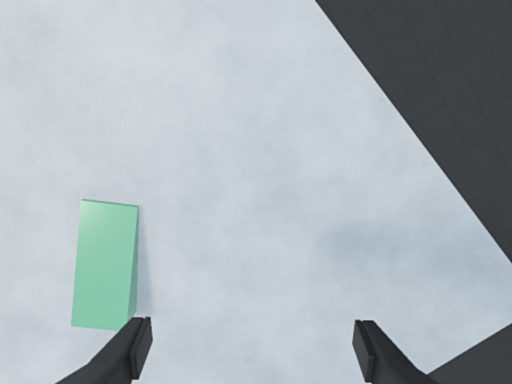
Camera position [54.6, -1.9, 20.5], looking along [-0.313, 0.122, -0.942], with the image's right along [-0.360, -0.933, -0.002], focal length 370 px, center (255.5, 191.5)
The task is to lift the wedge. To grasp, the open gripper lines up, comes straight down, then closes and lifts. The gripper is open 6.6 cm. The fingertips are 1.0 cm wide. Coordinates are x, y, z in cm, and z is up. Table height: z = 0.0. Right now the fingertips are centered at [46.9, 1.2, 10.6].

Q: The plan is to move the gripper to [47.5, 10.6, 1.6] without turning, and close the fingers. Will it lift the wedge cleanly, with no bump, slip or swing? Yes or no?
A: No

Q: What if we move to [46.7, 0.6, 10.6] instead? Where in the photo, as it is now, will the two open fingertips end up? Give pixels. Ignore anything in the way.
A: [170, 325] and [371, 328]

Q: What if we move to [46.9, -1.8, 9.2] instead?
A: [239, 277] and [425, 279]

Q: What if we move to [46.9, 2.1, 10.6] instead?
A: [129, 335] and [328, 338]

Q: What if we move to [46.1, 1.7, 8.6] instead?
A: [162, 311] and [332, 313]
